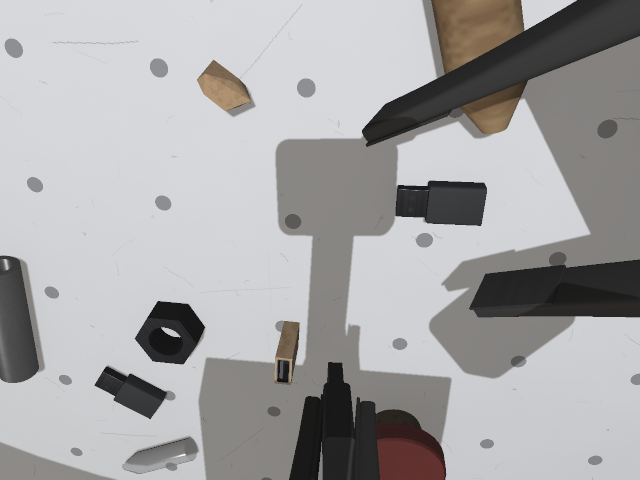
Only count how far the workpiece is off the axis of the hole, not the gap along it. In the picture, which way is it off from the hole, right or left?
right
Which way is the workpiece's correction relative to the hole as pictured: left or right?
Left
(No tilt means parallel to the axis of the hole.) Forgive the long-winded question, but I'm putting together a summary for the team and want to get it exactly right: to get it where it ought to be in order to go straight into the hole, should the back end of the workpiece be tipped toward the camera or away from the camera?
Away
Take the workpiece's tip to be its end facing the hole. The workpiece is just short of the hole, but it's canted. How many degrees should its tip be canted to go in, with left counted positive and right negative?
-5°
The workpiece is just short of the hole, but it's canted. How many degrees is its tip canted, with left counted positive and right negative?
+5°
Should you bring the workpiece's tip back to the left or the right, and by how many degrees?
The right, 5°
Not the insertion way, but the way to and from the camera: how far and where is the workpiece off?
44.4 mm too close to the camera
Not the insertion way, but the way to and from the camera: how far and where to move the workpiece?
44.4 mm farther from the camera
